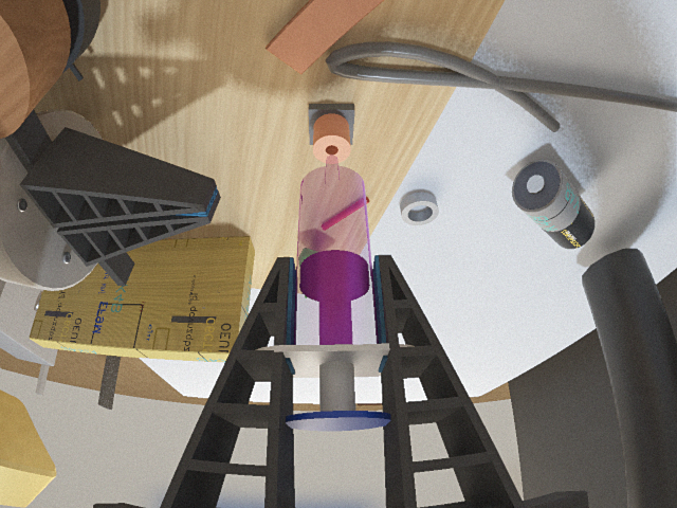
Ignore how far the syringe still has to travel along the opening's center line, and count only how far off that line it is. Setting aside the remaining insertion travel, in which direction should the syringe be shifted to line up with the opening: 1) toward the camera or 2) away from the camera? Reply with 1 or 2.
2

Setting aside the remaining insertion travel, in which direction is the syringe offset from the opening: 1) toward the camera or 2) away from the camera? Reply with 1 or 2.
1

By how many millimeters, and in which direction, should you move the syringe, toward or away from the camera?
16 mm away from the camera
